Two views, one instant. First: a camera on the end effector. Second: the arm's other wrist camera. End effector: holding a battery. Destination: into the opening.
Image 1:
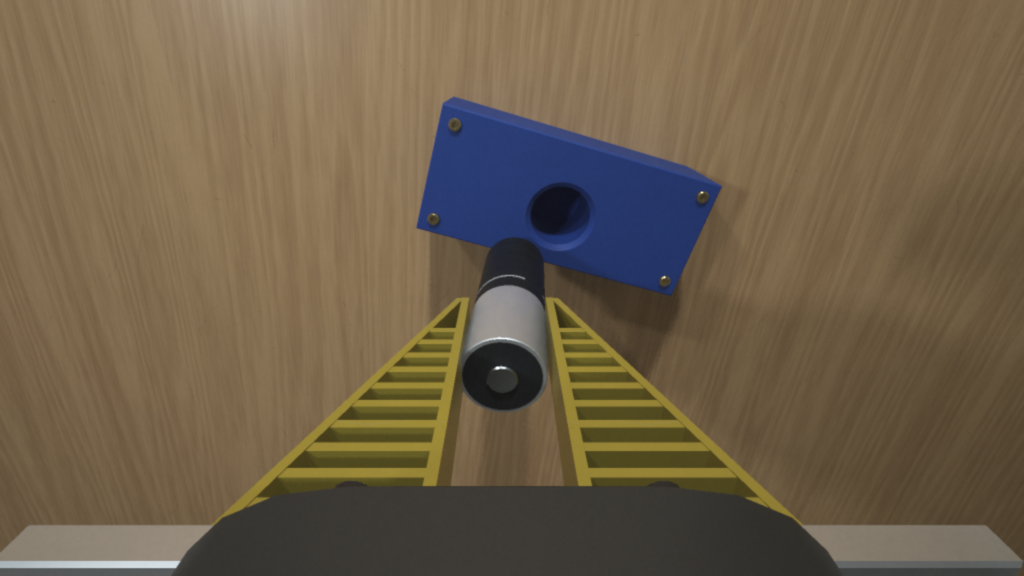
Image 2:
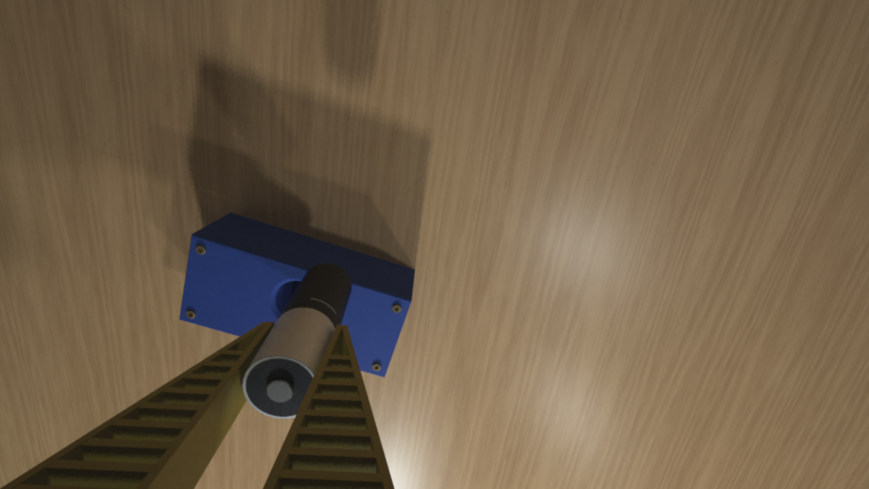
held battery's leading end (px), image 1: (514, 264)
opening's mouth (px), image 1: (560, 217)
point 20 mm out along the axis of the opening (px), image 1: (566, 234)
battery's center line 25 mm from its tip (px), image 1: (511, 294)
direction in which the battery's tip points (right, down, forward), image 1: [0.05, -0.43, 0.90]
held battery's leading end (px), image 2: (327, 285)
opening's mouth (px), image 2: (297, 303)
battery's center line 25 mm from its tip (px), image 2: (315, 312)
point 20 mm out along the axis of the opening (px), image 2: (282, 325)
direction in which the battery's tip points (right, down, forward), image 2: [-0.05, -0.33, 0.94]
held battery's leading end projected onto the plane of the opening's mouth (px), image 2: (332, 276)
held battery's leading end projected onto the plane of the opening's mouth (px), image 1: (514, 255)

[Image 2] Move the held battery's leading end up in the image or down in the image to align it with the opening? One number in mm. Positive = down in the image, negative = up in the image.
13.8

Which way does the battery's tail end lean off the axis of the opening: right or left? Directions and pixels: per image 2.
right

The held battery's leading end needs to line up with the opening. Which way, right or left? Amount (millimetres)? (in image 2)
17.5 mm left

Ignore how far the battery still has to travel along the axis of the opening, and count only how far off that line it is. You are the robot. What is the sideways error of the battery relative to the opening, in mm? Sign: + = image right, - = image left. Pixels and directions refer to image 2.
+17.5 mm
